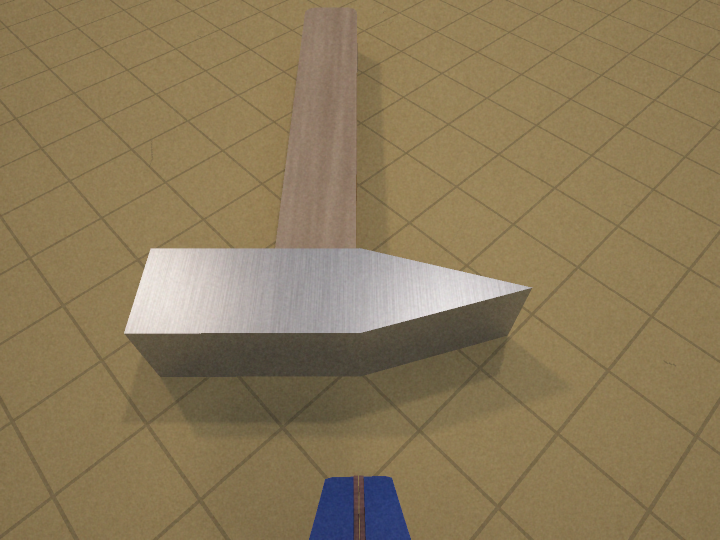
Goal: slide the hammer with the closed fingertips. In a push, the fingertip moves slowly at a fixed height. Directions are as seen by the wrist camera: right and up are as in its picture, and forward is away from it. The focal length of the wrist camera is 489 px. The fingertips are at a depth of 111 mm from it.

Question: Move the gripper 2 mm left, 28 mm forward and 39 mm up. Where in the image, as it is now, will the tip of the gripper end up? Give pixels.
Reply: (351, 302)

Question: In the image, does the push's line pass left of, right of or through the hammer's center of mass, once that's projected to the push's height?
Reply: Right of it

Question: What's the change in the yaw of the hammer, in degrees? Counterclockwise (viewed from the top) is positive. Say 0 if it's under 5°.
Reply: 11

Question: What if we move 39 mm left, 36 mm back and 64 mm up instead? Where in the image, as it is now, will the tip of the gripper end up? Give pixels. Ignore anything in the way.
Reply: (102, 169)

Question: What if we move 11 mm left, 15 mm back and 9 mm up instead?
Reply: (301, 471)
